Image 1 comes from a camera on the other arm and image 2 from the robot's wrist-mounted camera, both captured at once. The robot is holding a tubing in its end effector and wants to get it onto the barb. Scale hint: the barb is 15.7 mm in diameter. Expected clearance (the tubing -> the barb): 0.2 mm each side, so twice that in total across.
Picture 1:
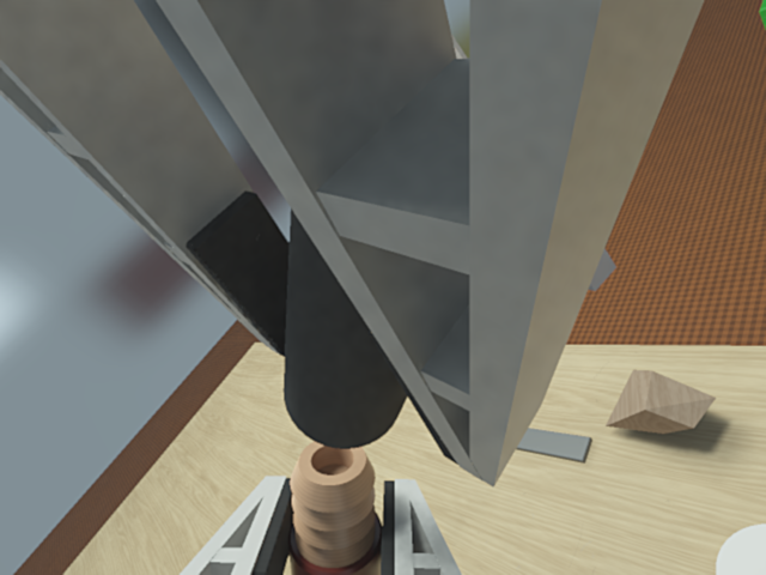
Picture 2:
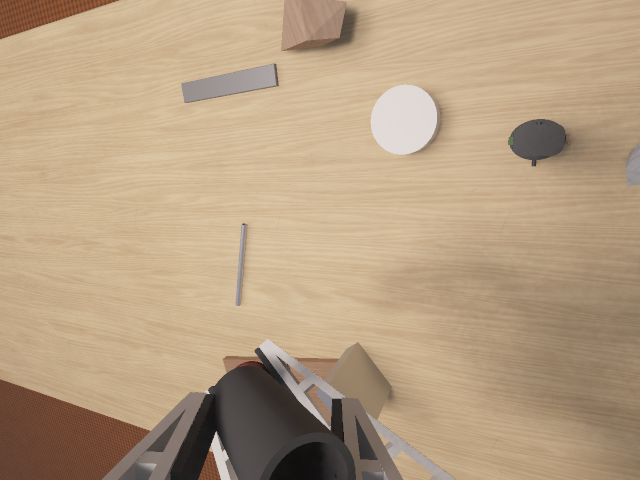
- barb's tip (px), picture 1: [332, 459]
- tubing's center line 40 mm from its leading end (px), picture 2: [297, 473]
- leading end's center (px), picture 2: [243, 400]
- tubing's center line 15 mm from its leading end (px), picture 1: [356, 340]
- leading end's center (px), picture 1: [343, 391]
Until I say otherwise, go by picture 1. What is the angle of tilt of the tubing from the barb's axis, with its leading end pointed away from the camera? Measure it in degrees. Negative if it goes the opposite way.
28
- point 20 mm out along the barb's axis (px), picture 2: [228, 401]
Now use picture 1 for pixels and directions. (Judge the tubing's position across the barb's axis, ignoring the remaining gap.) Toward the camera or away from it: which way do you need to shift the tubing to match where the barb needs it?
Away
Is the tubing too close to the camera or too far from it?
Too close
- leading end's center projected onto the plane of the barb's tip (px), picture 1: [346, 469]
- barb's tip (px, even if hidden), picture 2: [241, 393]
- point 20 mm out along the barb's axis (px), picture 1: [328, 365]
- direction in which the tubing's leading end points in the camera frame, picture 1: [-0.18, 0.64, 0.75]
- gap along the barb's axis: 17 mm
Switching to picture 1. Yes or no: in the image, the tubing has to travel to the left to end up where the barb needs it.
Yes
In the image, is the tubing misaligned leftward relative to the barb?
No
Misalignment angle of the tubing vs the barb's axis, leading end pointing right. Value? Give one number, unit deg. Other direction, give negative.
-7
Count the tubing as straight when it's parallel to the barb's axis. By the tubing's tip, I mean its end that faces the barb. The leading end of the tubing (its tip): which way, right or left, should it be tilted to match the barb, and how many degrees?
Right, 7°
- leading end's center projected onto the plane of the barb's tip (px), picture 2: [253, 393]
